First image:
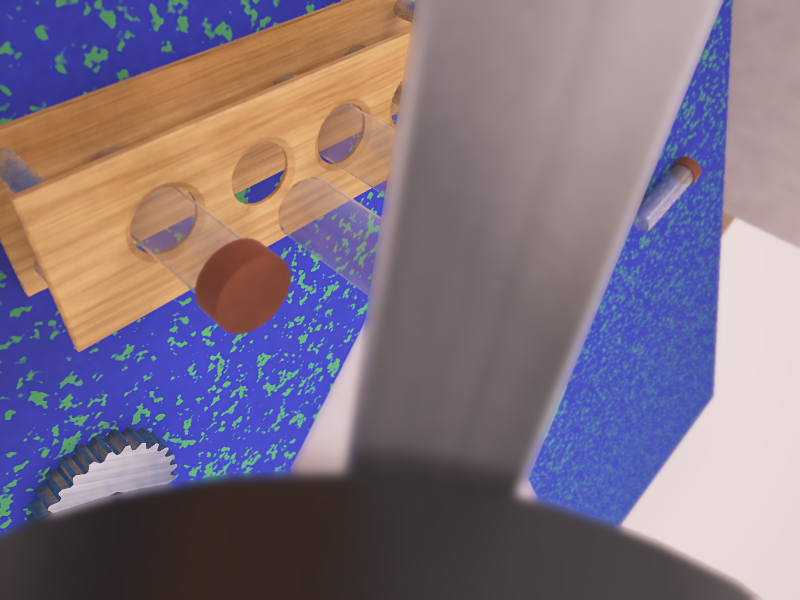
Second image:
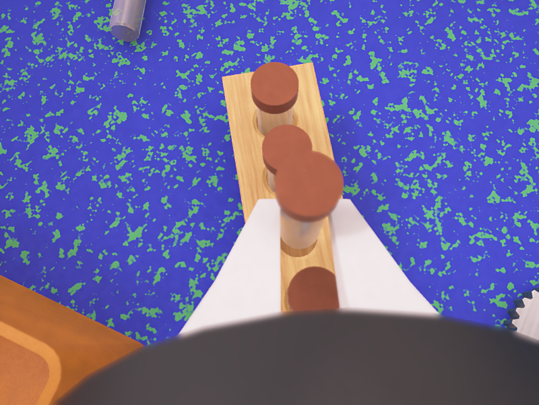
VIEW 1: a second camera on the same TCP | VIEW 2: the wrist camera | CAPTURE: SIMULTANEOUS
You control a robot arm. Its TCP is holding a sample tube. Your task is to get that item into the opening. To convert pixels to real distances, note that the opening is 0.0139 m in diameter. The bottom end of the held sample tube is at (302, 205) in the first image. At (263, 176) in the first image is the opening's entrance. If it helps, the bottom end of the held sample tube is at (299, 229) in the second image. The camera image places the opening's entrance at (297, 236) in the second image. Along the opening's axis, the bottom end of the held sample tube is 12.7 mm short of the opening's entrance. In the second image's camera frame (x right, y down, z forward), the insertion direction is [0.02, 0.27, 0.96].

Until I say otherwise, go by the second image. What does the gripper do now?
It's lined up and straight, so slide it straight in.
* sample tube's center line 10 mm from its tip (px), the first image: (337, 229)
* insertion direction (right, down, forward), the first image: [-0.71, -0.51, 0.48]
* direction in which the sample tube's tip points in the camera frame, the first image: [-0.71, -0.51, 0.48]
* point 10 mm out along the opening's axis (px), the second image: (298, 230)
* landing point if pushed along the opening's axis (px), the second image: (297, 237)
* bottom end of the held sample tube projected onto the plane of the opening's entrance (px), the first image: (261, 177)

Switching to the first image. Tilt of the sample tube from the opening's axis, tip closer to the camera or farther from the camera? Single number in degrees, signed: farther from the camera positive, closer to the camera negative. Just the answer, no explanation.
0
